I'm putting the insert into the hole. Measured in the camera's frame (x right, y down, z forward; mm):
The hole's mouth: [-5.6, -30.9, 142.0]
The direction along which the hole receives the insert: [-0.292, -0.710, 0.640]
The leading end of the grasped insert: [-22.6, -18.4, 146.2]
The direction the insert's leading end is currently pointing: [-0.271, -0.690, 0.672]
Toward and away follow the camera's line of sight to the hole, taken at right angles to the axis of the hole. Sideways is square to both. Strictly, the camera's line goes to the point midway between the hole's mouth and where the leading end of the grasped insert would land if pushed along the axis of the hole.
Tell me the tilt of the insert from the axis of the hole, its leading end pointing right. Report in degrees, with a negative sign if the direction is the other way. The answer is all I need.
0.8
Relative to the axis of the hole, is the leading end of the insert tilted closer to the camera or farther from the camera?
farther
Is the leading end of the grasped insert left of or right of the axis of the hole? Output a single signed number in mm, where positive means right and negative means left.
-20
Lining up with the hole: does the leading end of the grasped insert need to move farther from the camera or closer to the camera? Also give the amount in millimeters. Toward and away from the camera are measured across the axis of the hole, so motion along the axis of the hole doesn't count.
7 mm closer
